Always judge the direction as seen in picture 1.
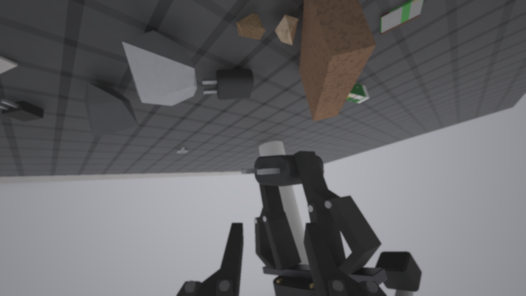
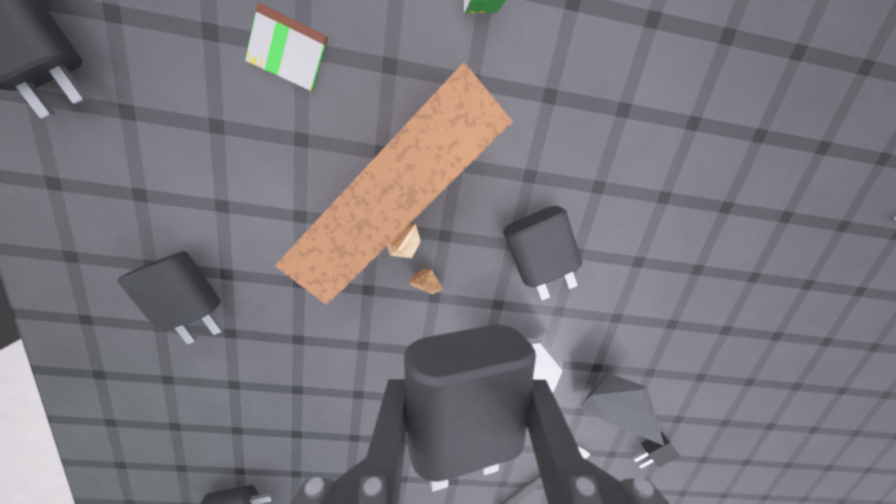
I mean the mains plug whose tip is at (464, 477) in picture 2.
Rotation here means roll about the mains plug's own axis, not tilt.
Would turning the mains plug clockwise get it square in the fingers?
No
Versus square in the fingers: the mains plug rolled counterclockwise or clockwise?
Clockwise
